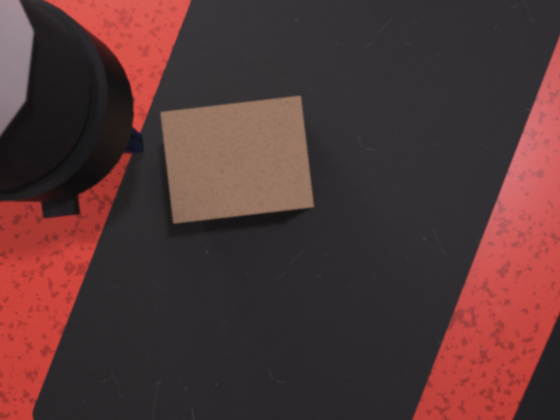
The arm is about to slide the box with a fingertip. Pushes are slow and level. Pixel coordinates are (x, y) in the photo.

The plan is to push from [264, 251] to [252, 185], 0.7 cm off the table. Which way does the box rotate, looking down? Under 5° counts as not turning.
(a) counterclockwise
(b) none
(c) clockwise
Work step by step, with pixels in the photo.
In the photo, it goes mostly up.
The center of mass is at [245, 164]. Projected to the push's height, it's at [251, 168].
The push's line passes through the center of mass.
Pushing up, through the center of mass, slides it with almost no turn.
Answer: b
